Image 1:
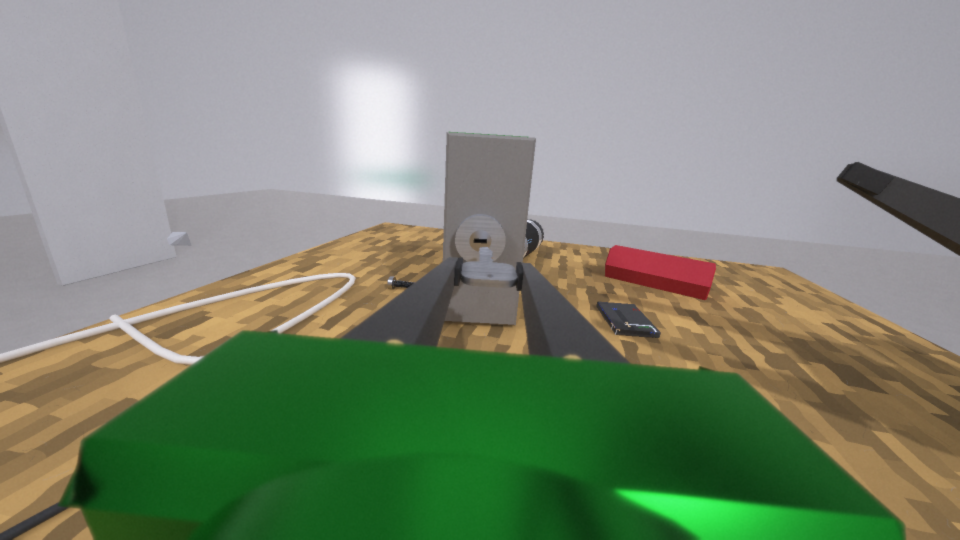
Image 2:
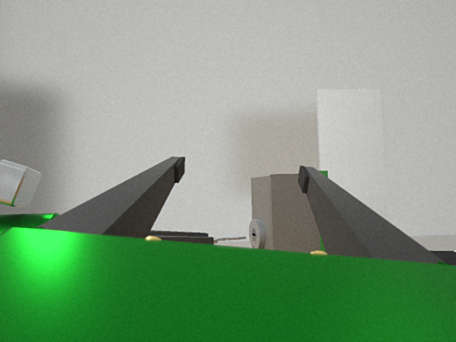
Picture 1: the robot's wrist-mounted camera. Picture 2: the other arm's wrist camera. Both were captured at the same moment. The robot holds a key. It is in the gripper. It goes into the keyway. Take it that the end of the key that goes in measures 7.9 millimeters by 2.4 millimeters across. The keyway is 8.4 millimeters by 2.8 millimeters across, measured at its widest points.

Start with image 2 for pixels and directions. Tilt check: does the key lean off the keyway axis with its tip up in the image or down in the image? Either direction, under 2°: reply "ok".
ok
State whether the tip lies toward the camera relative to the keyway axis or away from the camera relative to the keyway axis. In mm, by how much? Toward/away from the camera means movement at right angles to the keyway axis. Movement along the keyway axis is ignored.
3.0 mm toward
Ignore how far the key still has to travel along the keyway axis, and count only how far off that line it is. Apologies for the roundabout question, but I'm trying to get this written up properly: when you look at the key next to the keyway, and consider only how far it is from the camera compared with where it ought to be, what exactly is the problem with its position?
It's too close to the camera
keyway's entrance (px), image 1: (480, 241)
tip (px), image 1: (485, 248)
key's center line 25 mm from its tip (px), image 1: (487, 261)
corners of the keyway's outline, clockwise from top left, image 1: (473, 238), (487, 239), (486, 243), (473, 242)
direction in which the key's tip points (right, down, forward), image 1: [0.00, -0.32, 0.95]
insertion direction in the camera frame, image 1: [0.00, -0.32, 0.95]
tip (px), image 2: (245, 237)
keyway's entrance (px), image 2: (254, 234)
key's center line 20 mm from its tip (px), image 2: (227, 238)
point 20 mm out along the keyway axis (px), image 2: (236, 235)
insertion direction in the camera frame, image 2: [0.96, 0.00, 0.29]
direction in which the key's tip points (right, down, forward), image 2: [0.96, 0.00, 0.29]
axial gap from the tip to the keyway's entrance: 10.5 mm
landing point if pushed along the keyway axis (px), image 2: (255, 236)
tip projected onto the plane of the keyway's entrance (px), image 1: (485, 244)
